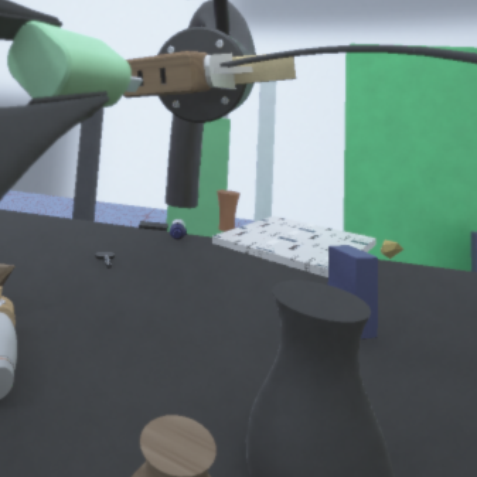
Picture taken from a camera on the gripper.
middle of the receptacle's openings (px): [151, 77]
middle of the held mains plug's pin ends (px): [128, 76]
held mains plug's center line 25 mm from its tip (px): [91, 70]
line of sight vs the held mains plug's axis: 35°
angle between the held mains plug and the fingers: 7°
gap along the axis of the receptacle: 24.4 mm
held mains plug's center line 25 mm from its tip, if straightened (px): [93, 78]
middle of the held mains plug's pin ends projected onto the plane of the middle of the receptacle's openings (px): [155, 75]

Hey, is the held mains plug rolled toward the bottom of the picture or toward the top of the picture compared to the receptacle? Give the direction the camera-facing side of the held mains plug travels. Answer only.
down

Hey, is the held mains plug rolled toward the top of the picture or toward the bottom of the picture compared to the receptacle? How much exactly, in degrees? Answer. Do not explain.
down, 40°

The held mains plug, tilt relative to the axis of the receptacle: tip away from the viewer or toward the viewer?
toward

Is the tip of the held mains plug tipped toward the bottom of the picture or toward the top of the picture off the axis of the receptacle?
down

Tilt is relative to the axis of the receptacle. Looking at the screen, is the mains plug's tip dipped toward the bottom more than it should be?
Yes

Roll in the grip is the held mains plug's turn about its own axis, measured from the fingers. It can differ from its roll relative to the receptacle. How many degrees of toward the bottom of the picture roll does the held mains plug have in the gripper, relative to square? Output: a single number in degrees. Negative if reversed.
-18

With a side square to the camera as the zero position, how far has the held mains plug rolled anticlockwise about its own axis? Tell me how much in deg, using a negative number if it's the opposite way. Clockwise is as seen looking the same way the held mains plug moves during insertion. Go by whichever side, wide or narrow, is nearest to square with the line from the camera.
-26

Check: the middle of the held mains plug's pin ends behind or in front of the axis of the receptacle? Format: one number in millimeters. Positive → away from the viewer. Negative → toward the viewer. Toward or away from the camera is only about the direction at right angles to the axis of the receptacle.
-2.2
